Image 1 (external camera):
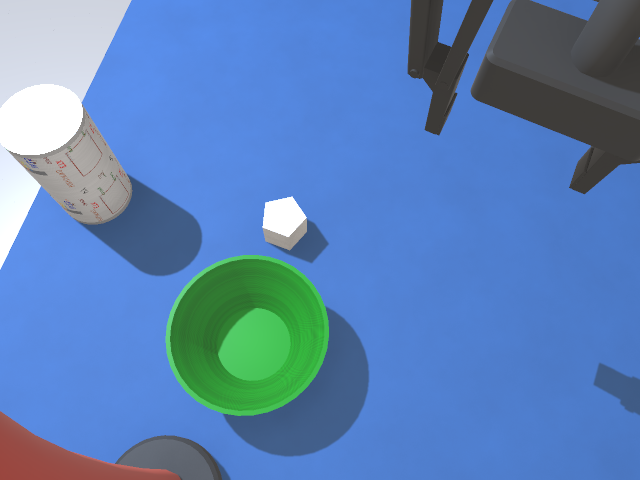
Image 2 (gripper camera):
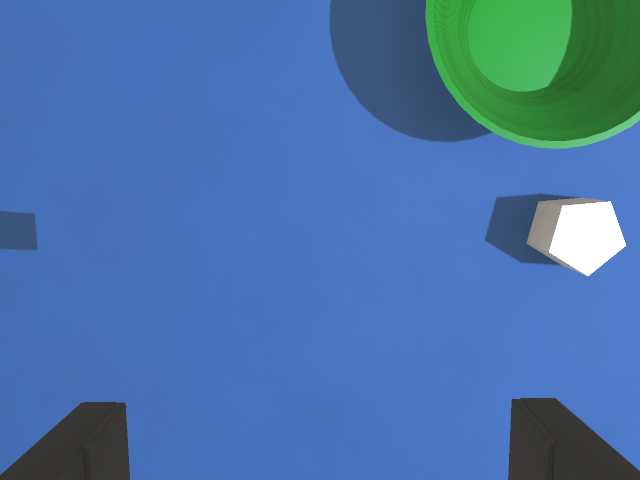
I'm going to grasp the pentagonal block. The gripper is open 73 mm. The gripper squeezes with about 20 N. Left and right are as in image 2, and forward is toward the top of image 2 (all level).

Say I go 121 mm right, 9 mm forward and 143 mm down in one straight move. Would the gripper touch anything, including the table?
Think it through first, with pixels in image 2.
Path of the gripper's tip: (319, 444) to (588, 262)
Height above the table: 218 mm to 75 mm
Nothing is in the way.
Answer: No.
